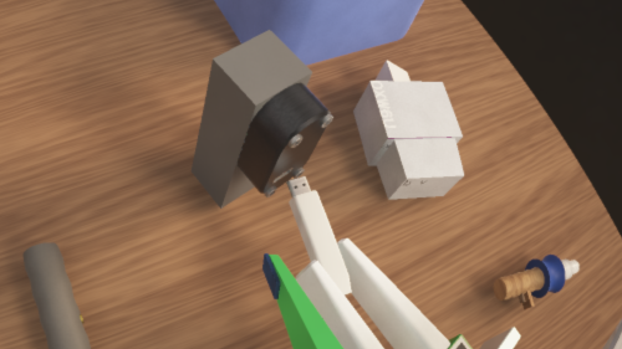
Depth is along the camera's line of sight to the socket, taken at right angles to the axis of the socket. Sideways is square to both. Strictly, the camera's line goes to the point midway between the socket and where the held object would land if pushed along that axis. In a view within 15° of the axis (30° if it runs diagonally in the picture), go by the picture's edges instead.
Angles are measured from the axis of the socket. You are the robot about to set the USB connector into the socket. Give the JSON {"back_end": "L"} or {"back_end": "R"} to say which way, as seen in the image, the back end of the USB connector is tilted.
{"back_end": "L"}
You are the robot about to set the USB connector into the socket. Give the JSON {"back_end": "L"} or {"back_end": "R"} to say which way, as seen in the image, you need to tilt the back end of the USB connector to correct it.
{"back_end": "R"}
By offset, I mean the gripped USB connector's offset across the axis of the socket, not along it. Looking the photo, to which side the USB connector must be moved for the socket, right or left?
Left
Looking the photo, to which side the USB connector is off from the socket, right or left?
Right
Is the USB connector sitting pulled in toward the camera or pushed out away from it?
Pushed out away from the camera, 4.9 mm.
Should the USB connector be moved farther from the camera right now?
No
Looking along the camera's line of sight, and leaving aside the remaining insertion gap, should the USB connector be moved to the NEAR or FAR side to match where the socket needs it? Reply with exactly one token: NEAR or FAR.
NEAR
